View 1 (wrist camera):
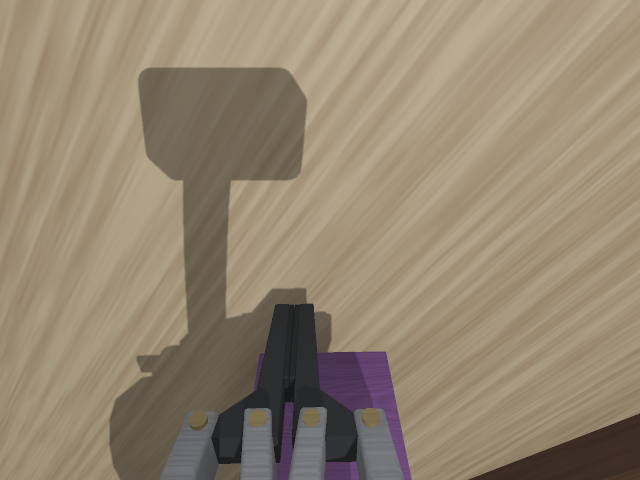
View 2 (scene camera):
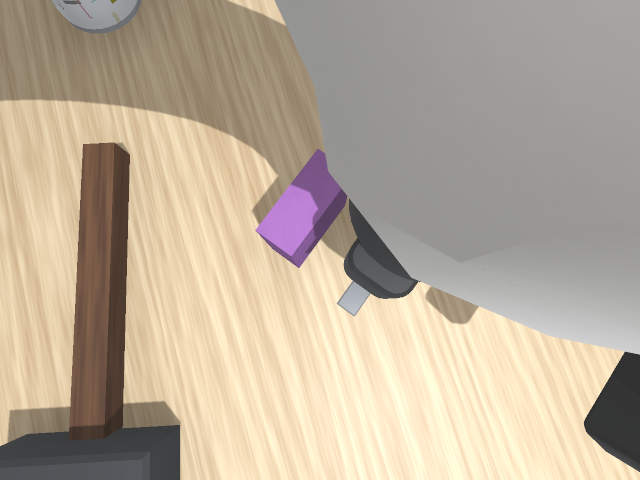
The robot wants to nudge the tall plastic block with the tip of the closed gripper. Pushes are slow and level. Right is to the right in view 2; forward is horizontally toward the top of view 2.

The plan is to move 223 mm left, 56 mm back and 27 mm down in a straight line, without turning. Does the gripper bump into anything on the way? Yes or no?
Yes

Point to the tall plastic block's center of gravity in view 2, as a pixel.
[307, 216]
